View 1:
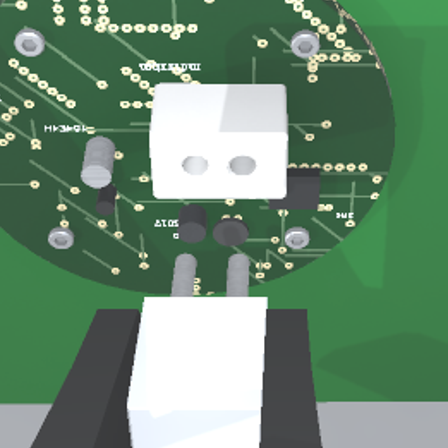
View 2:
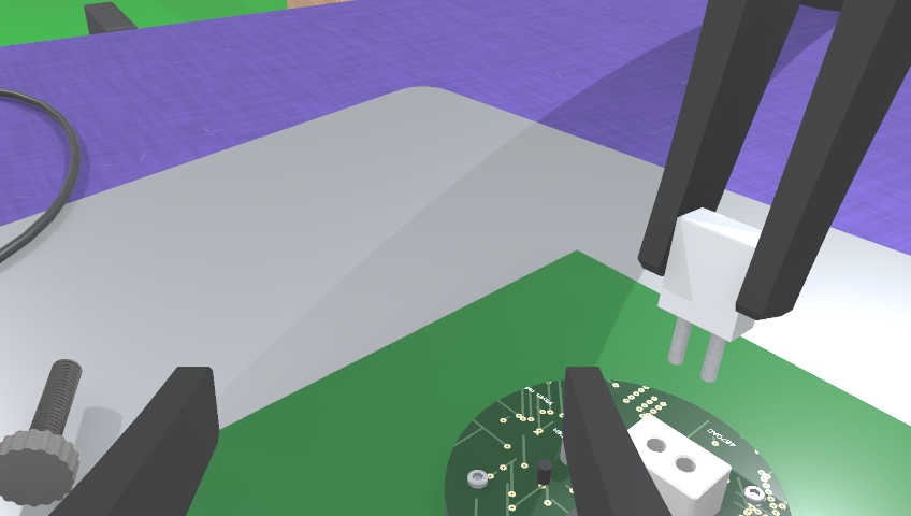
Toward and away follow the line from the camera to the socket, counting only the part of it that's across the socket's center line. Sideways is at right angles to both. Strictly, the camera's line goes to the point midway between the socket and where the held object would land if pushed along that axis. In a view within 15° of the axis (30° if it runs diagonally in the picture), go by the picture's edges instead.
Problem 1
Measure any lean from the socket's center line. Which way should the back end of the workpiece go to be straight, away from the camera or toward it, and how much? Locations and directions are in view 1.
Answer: Away from the camera, 6 degrees.
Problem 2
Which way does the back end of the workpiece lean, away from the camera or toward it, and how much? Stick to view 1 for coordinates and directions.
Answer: Toward the camera, 6 degrees.
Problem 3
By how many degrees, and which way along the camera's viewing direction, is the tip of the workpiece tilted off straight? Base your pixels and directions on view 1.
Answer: 6° away from the camera
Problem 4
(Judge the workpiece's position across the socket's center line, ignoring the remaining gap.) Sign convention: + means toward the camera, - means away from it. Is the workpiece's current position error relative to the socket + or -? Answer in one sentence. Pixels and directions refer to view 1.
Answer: The error is +.
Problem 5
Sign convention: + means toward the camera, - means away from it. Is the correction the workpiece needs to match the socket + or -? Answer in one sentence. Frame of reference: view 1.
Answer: The correction is -.
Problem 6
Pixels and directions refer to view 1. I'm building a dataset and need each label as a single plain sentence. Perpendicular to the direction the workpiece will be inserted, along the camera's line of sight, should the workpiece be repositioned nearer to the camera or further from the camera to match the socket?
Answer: It should be repositioned further from the camera.
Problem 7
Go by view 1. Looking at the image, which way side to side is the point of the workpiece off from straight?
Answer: Right
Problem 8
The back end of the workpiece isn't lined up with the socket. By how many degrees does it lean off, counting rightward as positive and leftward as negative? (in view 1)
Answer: -2°
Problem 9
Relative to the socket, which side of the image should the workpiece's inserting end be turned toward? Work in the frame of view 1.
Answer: Left
